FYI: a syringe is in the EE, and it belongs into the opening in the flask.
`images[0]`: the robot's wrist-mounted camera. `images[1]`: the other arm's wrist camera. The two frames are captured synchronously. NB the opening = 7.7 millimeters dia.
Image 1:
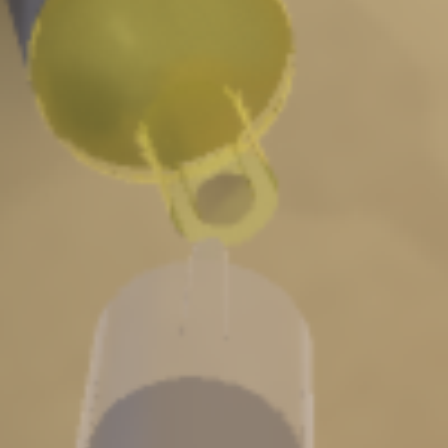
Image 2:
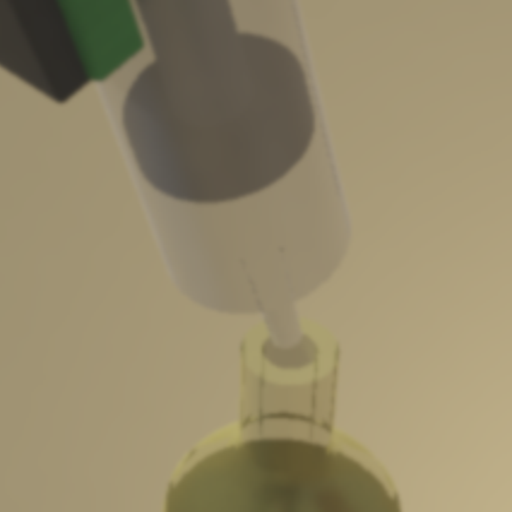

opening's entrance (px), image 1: [224, 200]
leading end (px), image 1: [209, 252]
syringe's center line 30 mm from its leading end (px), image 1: [198, 408]
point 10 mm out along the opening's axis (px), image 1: [244, 245]
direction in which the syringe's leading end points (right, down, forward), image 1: [0.00, -0.50, 0.87]
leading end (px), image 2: [286, 335]
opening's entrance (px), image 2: [290, 349]
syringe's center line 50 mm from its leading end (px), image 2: [202, 64]
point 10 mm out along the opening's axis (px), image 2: [292, 296]
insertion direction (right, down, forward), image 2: [0.04, 0.74, 0.68]
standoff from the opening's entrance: 6.8 mm
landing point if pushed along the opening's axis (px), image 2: [285, 371]
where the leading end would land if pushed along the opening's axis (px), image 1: [197, 221]
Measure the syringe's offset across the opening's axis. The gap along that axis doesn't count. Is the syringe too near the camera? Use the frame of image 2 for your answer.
Yes
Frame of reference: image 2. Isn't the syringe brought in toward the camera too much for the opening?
Yes
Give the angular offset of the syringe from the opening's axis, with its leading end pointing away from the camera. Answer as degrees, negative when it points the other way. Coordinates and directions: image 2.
9
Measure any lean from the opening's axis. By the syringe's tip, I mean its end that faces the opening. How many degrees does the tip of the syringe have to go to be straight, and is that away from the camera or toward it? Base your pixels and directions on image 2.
9°, toward the camera
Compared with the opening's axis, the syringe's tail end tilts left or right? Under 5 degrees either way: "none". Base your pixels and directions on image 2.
left
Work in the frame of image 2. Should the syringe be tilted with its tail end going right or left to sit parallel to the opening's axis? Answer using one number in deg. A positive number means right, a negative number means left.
12
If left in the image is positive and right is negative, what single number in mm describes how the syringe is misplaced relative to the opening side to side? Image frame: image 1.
+4.0 mm
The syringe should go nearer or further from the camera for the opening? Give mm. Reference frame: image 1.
Nearer, 1.4 mm.
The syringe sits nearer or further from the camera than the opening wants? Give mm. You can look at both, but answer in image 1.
Further, 1.4 mm.
